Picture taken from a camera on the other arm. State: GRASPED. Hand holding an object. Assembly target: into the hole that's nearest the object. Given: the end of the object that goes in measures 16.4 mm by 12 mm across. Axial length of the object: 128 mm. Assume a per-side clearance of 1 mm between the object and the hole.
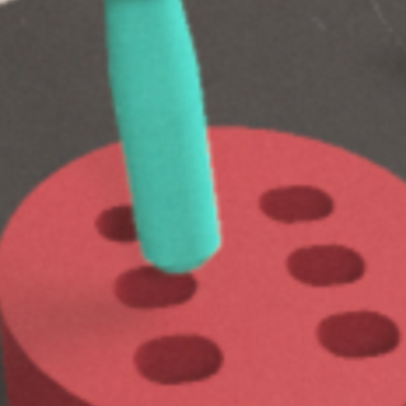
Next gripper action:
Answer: Tilt the object's top 9° right and 4° toward the camera, pivoting on its lower end. Twist it 3° counterclockwise, as seen from its top. Shift the object 6 mm left and 4 mm away from the camera. Then slide it straight in.
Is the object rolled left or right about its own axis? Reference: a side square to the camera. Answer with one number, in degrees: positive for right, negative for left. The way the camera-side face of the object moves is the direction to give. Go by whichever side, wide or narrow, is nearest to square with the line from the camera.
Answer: +5
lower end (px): (183, 261)
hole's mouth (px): (155, 286)
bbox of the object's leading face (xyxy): [159, 250, 206, 273]
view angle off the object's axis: 54°
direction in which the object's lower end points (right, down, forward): [0.16, 0.71, 0.68]
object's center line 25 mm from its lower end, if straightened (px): (186, 162)
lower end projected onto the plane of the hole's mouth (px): (181, 300)
